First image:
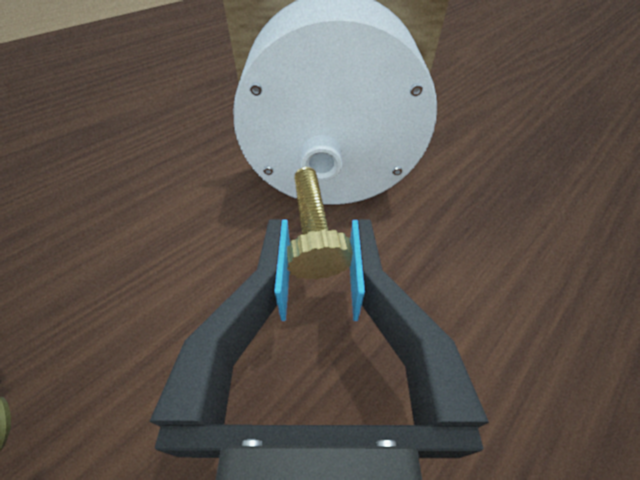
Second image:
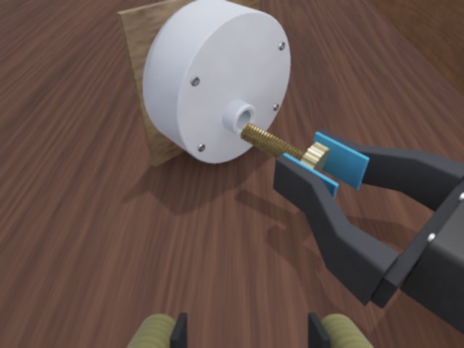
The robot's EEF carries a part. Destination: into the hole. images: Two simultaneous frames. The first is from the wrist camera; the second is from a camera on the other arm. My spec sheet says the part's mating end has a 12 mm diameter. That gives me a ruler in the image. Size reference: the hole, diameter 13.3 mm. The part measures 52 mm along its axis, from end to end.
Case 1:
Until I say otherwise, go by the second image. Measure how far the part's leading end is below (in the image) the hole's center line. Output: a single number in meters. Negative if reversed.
0.005
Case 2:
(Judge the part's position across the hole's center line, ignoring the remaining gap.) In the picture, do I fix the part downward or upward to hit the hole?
Fix it upward in the picture.
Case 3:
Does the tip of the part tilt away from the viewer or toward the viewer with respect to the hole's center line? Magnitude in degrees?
11 deg toward
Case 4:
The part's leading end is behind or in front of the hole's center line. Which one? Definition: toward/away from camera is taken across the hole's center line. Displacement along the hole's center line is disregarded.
in front
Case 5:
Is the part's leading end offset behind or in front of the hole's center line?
in front
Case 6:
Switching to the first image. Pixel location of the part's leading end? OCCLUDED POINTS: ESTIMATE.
[305, 174]
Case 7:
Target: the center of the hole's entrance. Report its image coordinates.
[321, 165]
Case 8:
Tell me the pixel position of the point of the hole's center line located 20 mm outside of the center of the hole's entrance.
[321, 191]
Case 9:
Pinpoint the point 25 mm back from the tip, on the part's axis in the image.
[312, 213]
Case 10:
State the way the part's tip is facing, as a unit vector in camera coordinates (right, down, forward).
[-0.15, -0.84, 0.53]
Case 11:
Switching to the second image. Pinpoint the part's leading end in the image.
[245, 130]
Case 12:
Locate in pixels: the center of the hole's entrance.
[245, 121]
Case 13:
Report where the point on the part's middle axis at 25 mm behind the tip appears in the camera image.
[278, 148]
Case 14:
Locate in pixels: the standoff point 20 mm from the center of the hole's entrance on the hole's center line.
[268, 133]
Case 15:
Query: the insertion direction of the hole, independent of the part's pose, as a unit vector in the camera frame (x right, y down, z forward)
[-0.69, -0.49, 0.53]
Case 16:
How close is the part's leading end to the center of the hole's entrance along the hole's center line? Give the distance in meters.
0.008 m
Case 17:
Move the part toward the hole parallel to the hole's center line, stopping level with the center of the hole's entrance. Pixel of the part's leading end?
[236, 125]
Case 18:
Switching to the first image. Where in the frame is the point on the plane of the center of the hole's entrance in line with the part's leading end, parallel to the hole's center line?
[305, 164]
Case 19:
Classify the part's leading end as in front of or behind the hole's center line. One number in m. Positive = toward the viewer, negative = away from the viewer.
0.000
